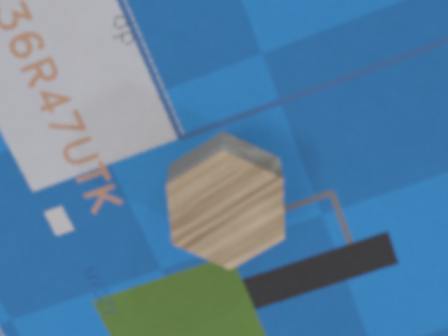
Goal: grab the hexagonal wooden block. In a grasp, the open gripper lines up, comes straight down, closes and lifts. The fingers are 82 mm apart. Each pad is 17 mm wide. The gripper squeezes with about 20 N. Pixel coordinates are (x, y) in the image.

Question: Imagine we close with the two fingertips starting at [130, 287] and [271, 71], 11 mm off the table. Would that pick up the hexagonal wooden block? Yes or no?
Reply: Yes
